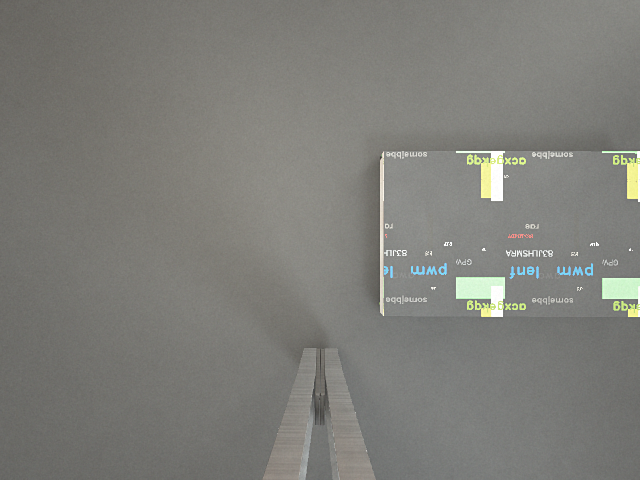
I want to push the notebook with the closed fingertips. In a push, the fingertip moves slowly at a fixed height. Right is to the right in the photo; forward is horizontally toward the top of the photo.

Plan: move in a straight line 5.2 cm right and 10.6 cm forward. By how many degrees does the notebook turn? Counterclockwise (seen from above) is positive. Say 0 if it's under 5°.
-19

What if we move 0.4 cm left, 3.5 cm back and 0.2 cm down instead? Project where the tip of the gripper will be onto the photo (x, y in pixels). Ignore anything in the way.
(312, 428)

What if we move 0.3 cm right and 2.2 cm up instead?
(326, 381)

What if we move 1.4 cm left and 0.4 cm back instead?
(293, 370)
